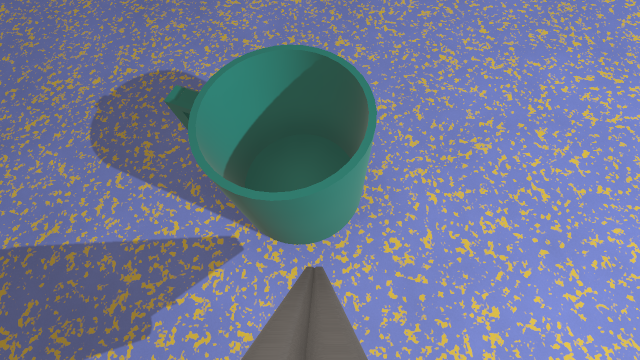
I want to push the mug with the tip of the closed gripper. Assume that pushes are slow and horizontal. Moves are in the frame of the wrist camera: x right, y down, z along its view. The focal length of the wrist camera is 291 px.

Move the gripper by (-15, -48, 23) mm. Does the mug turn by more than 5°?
No.

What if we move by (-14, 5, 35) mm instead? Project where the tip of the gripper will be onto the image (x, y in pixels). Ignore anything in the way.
(292, 261)

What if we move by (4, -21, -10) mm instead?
(324, 232)
